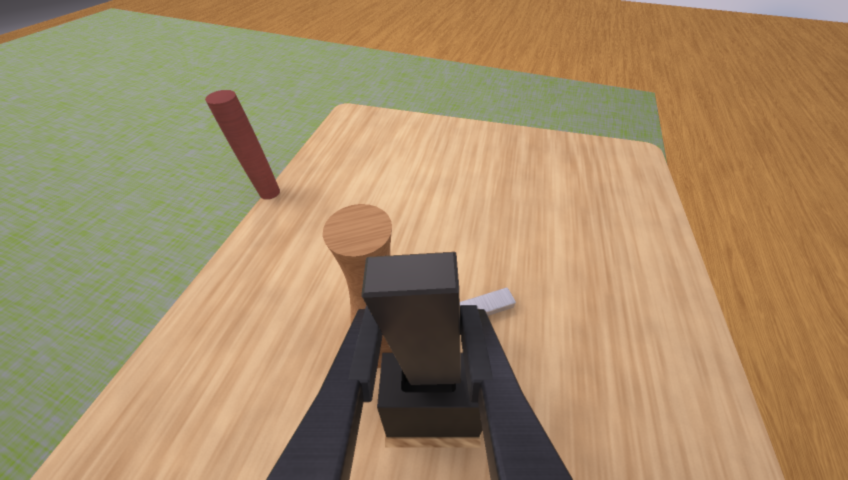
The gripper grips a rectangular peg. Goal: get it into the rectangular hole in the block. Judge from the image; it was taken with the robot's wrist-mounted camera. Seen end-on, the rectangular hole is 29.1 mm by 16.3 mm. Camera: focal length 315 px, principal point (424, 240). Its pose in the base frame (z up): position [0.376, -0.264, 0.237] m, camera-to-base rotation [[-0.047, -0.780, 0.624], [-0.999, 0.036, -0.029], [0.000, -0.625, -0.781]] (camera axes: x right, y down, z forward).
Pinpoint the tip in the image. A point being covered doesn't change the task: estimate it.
(435, 371)
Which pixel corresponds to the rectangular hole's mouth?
(428, 376)
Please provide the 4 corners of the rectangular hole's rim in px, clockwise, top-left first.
(402, 361), (454, 361), (456, 392), (400, 392)
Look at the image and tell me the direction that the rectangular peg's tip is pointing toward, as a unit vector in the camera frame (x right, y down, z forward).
[0.10, 0.60, 0.80]
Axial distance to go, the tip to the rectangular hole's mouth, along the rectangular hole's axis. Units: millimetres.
9.3 mm
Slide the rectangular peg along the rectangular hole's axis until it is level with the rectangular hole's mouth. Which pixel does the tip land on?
(434, 378)
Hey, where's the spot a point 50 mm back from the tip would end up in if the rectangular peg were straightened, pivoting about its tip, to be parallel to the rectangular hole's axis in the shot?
(438, 320)
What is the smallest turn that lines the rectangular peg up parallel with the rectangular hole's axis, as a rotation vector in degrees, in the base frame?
[6, 8, -1]
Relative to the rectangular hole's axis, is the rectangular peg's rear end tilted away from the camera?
No
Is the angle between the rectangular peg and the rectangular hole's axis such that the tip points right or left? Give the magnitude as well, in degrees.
Right, 5°
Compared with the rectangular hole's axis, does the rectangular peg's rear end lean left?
Yes
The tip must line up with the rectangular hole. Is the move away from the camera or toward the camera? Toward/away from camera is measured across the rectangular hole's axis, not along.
Away
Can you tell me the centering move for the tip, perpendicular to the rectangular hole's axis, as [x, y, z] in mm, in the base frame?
[1.3, 3.3, -0.1]
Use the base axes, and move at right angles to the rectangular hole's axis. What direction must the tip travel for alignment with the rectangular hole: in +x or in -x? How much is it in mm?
+x, 1.3 mm
